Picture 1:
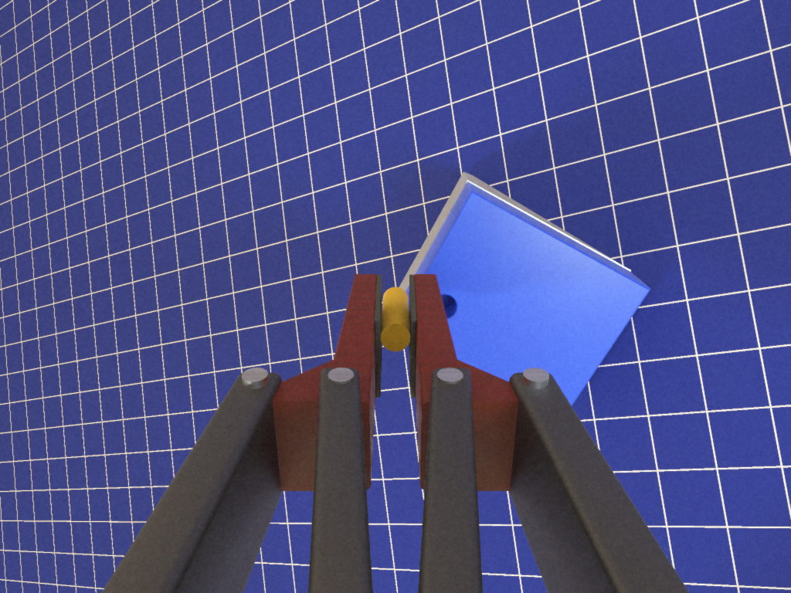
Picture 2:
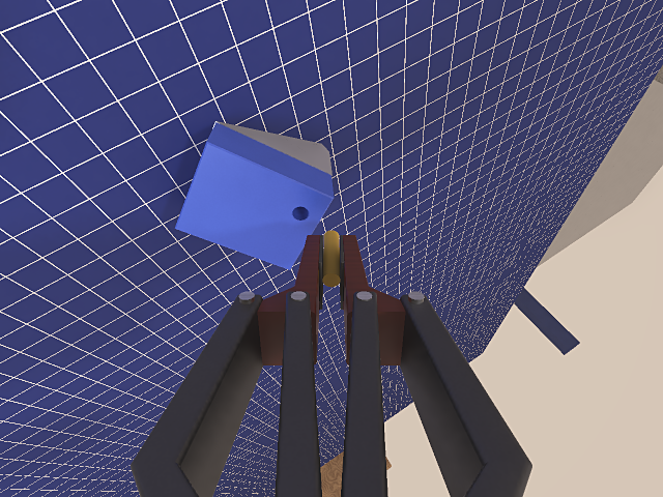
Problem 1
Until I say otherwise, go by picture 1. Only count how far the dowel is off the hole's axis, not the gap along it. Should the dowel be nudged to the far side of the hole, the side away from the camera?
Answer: Yes

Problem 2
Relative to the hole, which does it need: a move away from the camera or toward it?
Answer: away

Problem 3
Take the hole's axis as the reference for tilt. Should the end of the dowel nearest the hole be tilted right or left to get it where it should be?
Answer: right

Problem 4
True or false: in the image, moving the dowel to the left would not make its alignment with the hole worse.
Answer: False
